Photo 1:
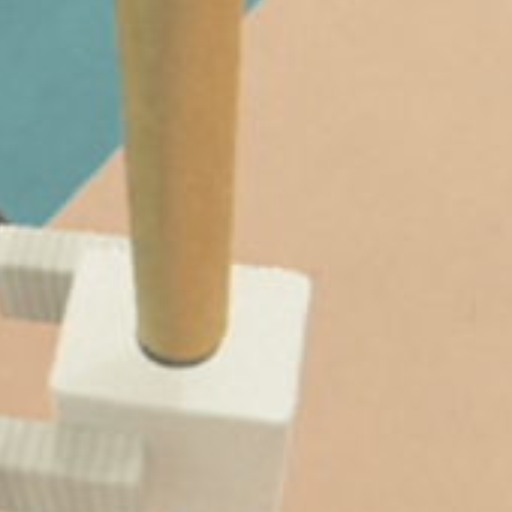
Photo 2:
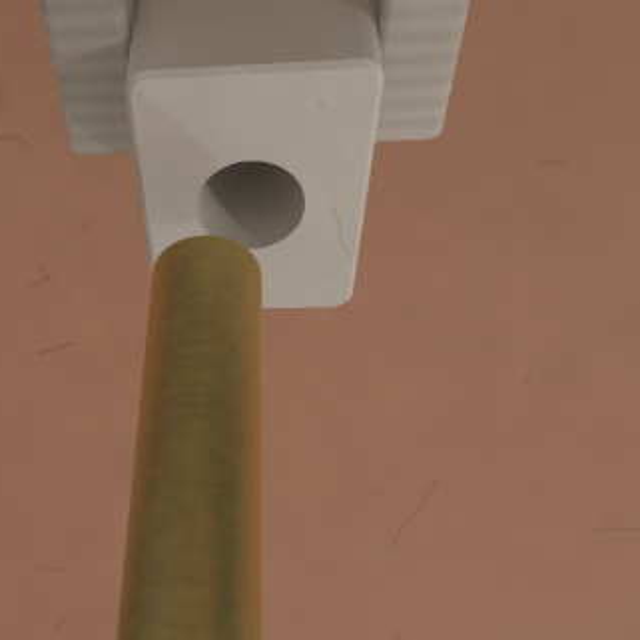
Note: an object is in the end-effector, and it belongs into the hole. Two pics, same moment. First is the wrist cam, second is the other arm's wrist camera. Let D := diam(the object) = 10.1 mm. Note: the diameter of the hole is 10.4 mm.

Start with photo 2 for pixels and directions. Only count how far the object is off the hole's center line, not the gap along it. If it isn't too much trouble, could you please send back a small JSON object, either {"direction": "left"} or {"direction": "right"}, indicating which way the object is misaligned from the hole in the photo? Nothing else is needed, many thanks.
{"direction": "left"}
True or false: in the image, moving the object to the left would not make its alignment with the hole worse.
False
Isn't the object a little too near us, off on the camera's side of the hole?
No
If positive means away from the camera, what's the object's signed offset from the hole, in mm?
+1 mm
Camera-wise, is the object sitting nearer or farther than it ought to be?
farther
